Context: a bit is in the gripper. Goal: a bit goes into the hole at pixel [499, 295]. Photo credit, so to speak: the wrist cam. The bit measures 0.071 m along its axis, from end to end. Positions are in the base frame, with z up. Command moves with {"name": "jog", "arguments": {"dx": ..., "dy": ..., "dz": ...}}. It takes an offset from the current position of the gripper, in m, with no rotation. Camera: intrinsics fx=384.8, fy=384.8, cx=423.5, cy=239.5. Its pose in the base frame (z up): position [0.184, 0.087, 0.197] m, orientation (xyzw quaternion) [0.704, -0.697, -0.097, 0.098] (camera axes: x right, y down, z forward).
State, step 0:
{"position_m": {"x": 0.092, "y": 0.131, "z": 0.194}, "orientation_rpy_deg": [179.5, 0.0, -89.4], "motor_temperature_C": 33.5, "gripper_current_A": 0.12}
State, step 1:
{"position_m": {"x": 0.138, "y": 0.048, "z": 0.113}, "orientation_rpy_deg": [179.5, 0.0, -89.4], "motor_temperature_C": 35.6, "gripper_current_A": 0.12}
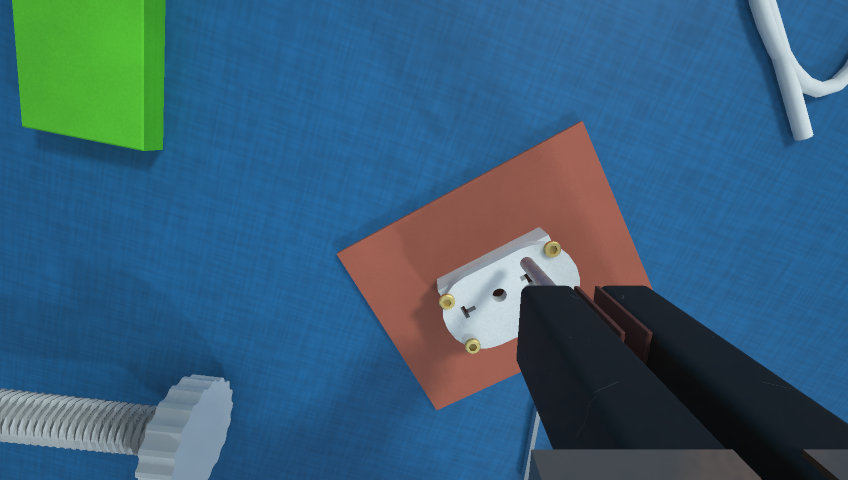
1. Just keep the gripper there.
{"name": "jog", "arguments": {"dx": 0.000, "dy": 0.000, "dz": 0.000}}
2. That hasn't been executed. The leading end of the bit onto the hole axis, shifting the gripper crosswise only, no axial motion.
{"name": "jog", "arguments": {"dx": -0.017, "dy": 0.006, "dz": 0.000}}
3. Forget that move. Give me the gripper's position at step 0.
{"x": 0.092, "y": 0.131, "z": 0.194}
